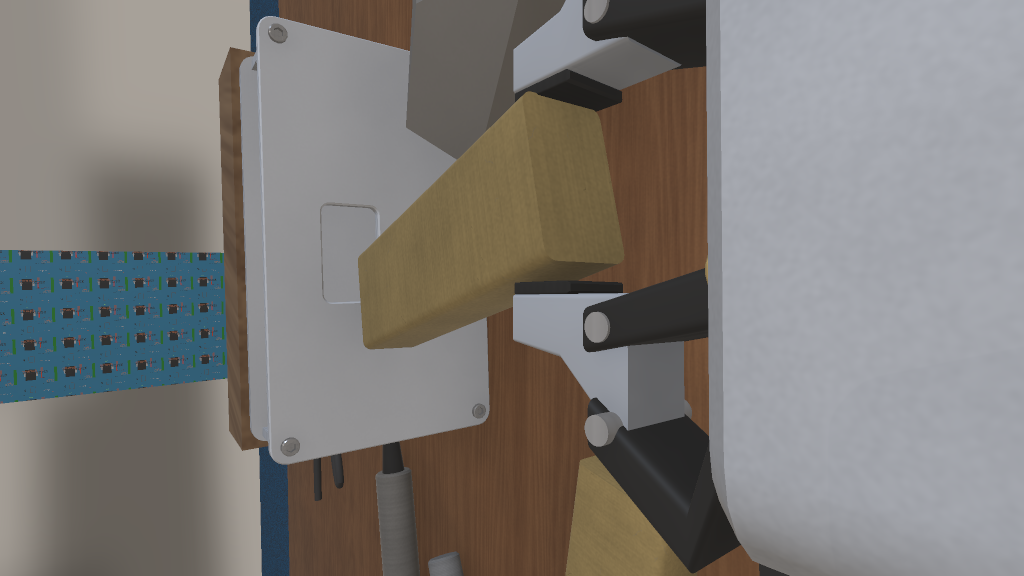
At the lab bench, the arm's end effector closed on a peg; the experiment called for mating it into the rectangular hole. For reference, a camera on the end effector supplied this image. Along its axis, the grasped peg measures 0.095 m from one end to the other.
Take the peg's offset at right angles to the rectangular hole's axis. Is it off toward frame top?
No
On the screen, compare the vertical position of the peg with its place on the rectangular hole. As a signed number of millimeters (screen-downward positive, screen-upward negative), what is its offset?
+16 mm
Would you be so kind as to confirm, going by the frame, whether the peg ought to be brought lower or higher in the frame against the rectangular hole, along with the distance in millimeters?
Higher, 16 mm
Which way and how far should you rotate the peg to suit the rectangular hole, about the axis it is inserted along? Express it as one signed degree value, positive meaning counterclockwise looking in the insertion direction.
+2.4°
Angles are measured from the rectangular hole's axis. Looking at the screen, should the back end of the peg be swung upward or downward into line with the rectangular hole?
downward
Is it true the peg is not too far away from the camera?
No
